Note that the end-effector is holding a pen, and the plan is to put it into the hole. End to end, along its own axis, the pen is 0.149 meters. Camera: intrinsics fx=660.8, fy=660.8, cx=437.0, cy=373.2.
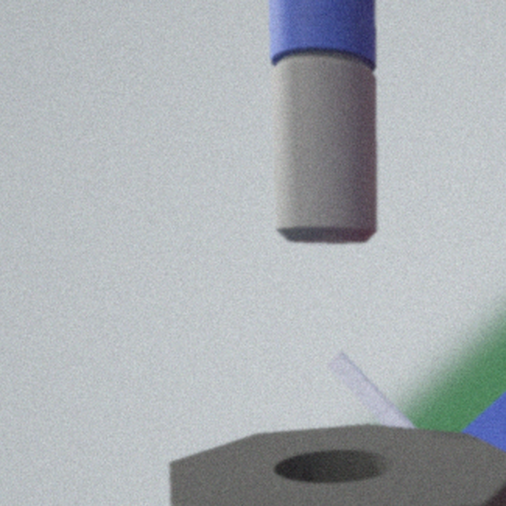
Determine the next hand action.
It's lined up and straight, so slide it straight in.
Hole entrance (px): (335, 465)
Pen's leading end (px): (327, 242)
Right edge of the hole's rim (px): (395, 462)
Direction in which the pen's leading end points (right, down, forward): [-0.01, 0.99, 0.14]
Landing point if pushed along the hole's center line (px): (332, 464)
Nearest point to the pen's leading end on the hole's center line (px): (330, 241)
